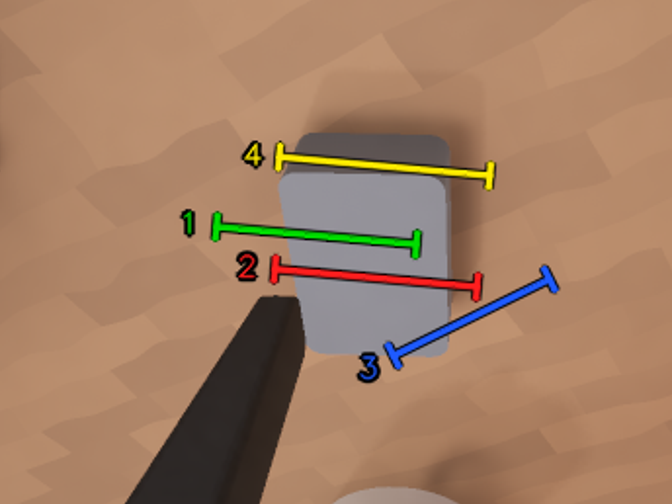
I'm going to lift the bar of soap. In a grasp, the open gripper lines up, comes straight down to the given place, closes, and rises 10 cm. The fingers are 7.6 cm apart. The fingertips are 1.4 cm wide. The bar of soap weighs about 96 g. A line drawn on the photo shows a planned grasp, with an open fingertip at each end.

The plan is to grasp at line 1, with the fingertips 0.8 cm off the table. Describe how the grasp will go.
A finger hits the bar of soap on the way in.
